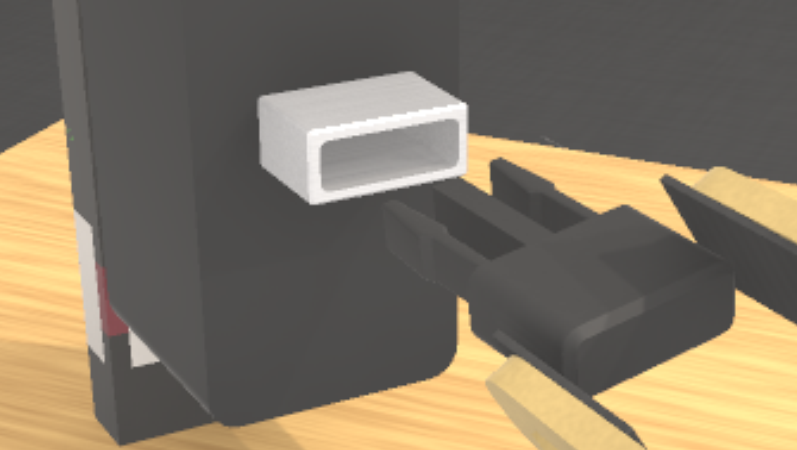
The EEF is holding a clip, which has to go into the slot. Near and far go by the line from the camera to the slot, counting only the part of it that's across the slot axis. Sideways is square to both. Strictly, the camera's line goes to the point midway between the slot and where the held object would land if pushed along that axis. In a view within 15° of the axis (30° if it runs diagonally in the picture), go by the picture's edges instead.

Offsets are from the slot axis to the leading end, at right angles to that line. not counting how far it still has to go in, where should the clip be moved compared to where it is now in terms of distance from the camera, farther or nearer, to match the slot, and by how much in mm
farther, 2.3 mm

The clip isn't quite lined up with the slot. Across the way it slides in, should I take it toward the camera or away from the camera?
away

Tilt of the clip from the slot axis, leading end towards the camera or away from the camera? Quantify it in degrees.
Towards, 6°

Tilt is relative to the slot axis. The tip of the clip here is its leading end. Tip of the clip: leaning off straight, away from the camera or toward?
Toward

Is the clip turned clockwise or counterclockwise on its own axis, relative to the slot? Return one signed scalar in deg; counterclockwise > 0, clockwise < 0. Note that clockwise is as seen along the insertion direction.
+8

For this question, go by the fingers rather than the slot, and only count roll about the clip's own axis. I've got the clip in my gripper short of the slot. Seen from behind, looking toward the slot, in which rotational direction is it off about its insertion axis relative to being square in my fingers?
Clockwise

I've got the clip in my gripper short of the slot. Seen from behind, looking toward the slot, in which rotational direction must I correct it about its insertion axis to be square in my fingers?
Counter-clockwise
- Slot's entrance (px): (391, 154)
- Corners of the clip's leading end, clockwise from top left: (381, 204), (501, 156), (505, 201), (387, 249)
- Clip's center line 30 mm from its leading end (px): (613, 307)
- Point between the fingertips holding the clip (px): (611, 302)
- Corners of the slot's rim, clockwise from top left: (319, 142), (459, 116), (459, 166), (321, 193)
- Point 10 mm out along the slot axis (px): (431, 182)
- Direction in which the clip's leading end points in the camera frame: [-0.59, -0.44, 0.68]
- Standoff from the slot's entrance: 17.6 mm
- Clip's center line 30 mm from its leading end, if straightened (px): (591, 303)
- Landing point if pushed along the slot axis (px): (373, 152)
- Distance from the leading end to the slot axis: 2.5 mm
